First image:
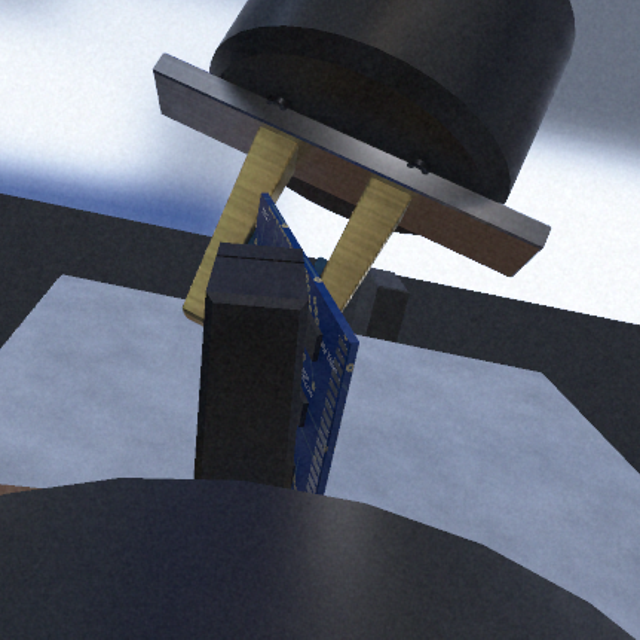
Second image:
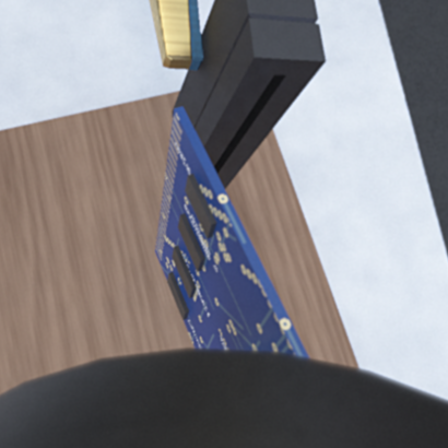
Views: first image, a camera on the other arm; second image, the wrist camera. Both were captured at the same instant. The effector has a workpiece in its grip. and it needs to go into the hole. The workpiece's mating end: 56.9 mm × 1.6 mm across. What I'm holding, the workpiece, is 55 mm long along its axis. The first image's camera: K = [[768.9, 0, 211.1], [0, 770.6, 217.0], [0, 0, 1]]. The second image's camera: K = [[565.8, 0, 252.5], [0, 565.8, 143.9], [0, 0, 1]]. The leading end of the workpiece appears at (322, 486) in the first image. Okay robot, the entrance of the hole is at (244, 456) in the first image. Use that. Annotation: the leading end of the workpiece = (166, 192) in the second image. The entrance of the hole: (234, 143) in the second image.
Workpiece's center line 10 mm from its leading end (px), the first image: (304, 444)
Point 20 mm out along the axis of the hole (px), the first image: (248, 398)
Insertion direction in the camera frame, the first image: [-0.08, 0.21, -0.97]
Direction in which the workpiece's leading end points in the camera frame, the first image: [0.19, 0.44, -0.88]
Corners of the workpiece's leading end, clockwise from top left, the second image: (173, 111), (182, 108), (161, 247), (154, 249)
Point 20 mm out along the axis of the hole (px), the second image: (244, 238)
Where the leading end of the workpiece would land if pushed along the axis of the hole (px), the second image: (164, 157)
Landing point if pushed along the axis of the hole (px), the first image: (325, 513)
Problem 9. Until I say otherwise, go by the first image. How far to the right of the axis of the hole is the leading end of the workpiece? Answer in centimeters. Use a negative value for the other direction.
1.23
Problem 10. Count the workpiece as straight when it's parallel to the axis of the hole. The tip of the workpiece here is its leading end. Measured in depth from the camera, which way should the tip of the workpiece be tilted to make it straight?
Toward the camera
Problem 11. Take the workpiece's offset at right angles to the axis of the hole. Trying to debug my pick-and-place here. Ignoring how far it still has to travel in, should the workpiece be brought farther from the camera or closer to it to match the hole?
Closer
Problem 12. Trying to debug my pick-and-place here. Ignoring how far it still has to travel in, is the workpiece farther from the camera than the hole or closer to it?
Farther
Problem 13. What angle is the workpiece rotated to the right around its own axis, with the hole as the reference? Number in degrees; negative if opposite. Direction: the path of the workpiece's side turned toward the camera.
2
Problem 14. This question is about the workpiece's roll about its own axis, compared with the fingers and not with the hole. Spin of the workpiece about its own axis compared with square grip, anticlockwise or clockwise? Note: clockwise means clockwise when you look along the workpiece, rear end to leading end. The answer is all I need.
Clockwise
